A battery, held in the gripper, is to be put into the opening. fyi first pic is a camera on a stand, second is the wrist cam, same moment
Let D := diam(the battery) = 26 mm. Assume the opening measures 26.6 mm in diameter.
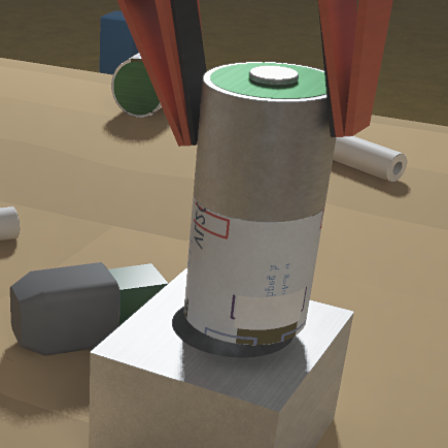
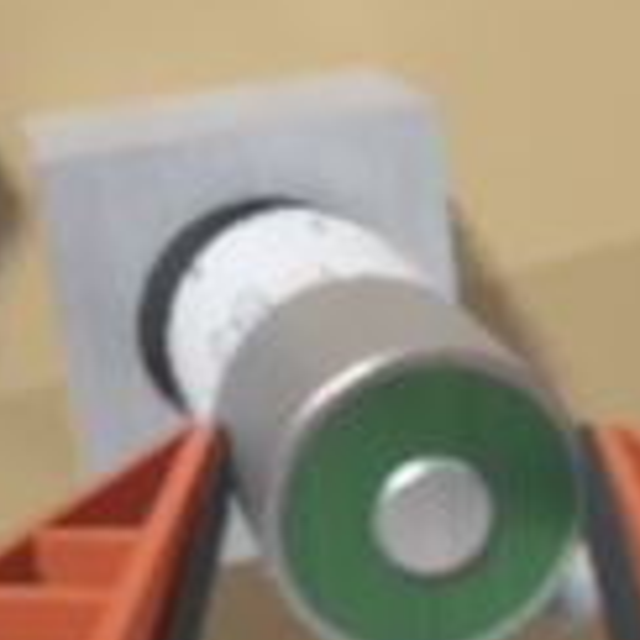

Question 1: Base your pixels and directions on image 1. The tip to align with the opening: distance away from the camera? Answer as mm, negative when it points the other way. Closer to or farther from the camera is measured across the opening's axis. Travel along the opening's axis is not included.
1

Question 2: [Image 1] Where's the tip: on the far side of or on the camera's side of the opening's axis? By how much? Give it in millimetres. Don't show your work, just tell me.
1 mm to the camera's side
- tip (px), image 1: (244, 315)
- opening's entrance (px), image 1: (232, 325)
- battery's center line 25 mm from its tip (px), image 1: (257, 205)
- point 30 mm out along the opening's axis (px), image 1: (246, 195)
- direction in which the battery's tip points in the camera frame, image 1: [0.00, 0.84, 0.54]
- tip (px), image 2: (296, 333)
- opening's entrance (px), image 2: (263, 322)
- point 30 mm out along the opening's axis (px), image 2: (325, 412)
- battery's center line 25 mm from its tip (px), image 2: (353, 410)
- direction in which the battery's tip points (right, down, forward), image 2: [-0.26, -0.26, 0.93]
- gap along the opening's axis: 4 mm
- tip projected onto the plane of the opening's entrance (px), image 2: (289, 323)
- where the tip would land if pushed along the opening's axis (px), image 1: (242, 330)
